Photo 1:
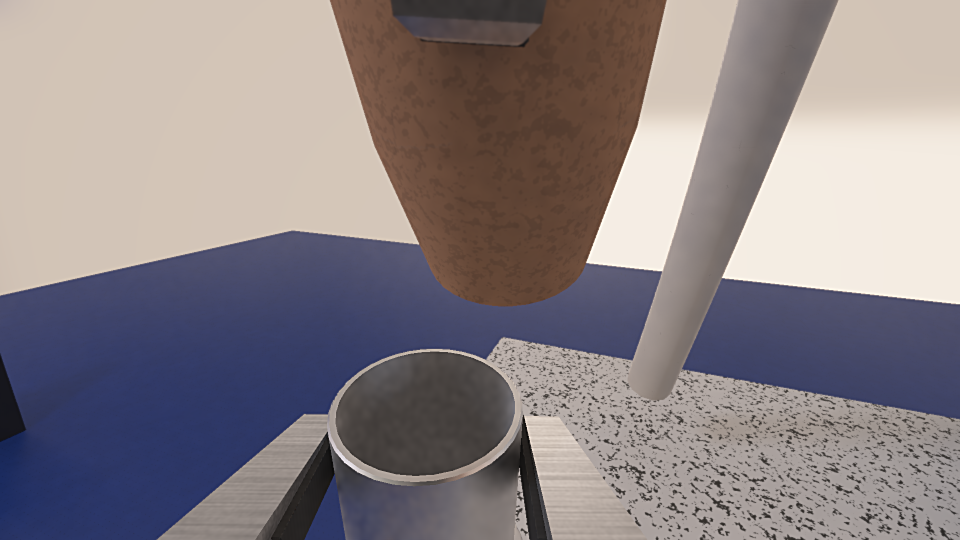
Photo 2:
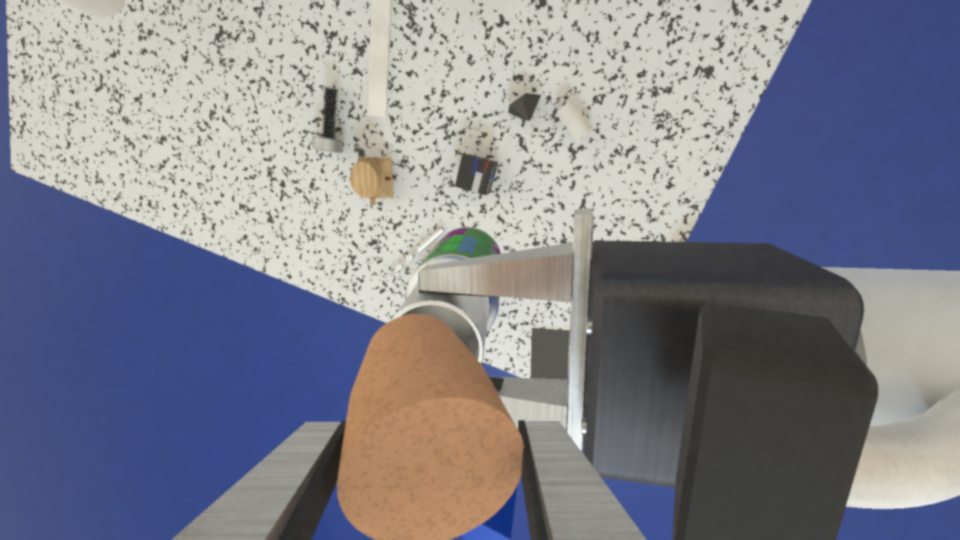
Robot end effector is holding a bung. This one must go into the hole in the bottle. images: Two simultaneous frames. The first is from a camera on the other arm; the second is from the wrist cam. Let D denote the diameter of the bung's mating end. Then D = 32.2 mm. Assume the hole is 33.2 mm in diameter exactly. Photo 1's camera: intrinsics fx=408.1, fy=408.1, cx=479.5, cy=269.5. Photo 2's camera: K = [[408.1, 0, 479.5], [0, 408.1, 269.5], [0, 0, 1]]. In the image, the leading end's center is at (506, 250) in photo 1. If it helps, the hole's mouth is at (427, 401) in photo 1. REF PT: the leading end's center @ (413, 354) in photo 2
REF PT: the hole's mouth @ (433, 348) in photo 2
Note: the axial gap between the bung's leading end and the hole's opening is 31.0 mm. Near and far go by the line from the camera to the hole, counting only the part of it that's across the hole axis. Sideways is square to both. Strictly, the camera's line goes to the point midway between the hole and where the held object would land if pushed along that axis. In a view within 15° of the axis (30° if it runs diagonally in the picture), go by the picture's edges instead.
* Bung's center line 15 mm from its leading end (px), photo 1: (503, 162)
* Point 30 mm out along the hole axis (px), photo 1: (421, 253)
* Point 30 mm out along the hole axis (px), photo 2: (414, 396)
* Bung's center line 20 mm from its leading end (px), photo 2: (422, 400)
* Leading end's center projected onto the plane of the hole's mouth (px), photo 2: (433, 312)
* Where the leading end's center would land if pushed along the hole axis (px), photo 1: (500, 405)
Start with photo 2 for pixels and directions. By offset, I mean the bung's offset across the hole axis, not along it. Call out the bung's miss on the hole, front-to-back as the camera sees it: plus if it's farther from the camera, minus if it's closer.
-12.8 mm
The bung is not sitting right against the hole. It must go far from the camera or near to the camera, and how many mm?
Far from the camera, by 12.8 mm.
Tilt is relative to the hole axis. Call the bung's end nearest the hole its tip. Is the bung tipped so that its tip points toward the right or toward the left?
Its tip points toward the left.
